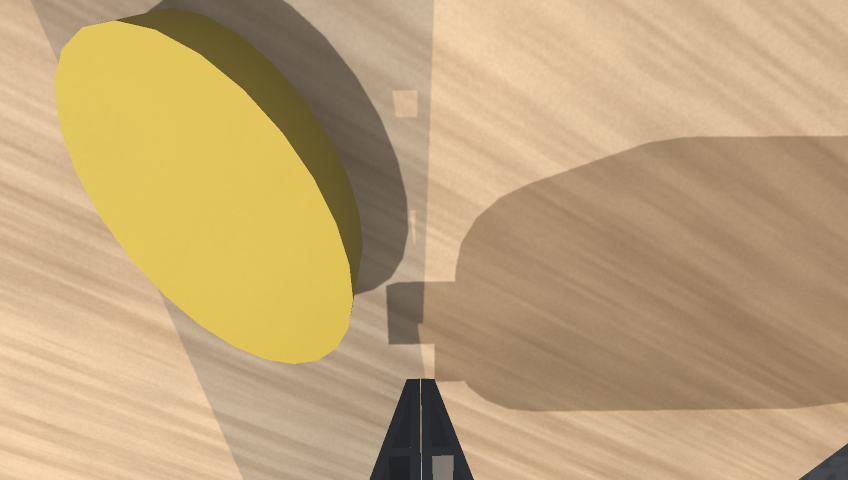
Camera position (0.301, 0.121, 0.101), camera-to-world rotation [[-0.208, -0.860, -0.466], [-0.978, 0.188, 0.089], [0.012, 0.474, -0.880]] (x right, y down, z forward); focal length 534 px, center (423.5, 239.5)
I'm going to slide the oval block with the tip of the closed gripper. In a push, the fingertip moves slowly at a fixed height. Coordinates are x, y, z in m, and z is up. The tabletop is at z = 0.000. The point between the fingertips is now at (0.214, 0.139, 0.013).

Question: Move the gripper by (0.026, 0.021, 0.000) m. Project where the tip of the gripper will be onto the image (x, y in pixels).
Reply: (295, 326)

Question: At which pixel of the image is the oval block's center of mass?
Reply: (236, 196)

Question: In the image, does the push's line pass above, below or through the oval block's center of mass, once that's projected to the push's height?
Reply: Below it

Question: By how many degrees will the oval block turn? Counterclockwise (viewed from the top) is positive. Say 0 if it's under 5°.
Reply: -10

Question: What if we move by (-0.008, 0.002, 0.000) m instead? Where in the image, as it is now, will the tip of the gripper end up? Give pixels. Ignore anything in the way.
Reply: (420, 428)

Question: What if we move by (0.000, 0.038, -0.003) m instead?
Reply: (264, 417)

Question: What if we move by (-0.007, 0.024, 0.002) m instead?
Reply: (325, 447)
